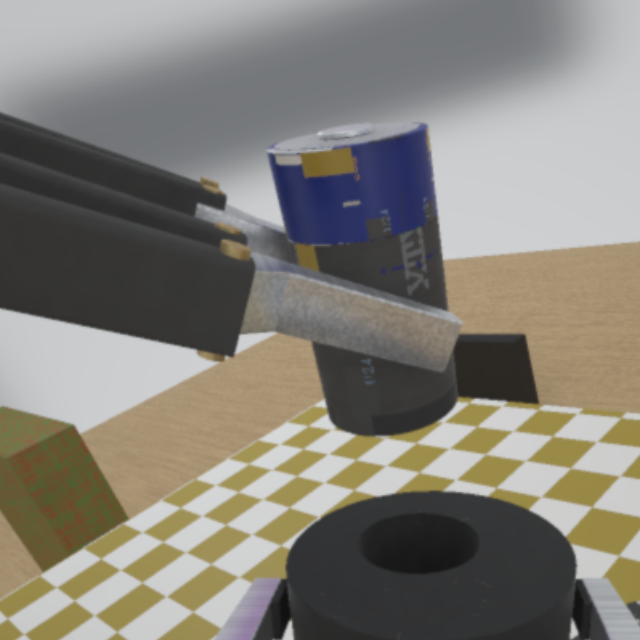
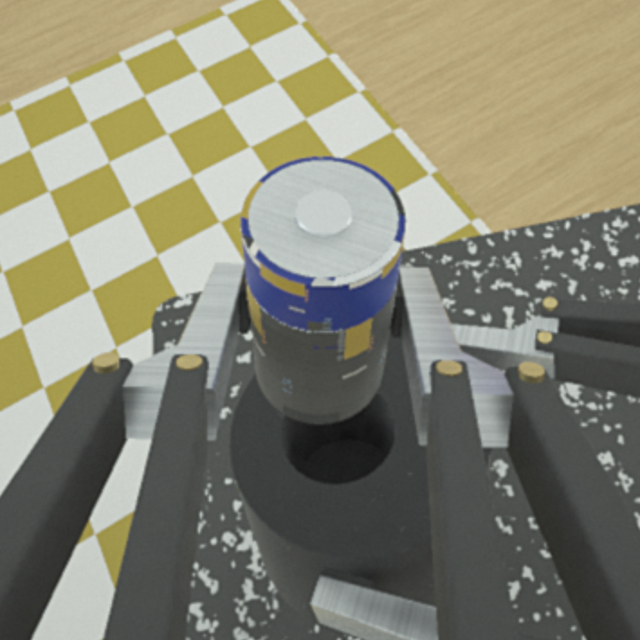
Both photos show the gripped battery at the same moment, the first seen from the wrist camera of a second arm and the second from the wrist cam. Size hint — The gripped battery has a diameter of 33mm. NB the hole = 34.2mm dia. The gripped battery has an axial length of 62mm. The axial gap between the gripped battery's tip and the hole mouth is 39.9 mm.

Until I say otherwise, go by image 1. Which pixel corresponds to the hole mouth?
[419, 541]
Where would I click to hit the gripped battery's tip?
[393, 404]
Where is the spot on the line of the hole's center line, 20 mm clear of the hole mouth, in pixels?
[418, 475]
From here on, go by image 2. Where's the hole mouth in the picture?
[338, 429]
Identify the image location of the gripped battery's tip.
[319, 362]
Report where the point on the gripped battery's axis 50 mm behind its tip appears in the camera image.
[322, 247]
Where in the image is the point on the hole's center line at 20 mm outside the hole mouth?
[331, 389]
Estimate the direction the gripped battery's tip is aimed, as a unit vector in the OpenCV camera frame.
[-0.03, 0.68, 0.73]
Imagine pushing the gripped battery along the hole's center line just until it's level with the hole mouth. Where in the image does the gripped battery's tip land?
[334, 447]
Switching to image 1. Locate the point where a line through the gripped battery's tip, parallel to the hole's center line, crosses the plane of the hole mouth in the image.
[397, 542]
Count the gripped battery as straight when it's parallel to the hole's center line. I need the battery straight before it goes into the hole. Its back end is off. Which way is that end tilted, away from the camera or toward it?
Toward the camera.
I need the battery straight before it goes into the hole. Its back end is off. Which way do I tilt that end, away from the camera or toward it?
Away from the camera.
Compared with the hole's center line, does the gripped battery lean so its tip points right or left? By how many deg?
Right, 7°
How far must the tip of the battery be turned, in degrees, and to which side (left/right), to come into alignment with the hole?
7 degrees, left
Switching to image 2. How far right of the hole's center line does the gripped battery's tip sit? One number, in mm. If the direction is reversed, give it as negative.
-2.0
